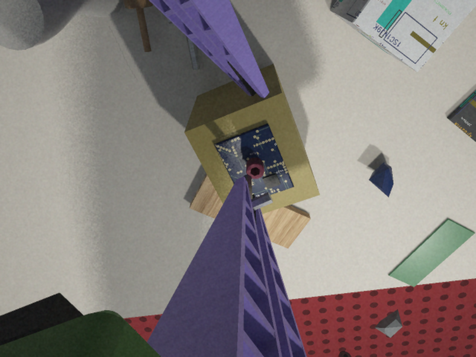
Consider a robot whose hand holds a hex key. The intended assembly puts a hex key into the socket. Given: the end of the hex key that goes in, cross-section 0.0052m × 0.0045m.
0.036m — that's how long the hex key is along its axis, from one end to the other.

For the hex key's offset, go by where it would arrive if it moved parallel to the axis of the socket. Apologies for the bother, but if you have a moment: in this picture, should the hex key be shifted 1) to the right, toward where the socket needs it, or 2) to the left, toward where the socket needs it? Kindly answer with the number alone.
1

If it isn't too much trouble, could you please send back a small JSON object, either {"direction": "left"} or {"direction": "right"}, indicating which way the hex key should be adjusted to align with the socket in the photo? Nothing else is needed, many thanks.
{"direction": "right"}
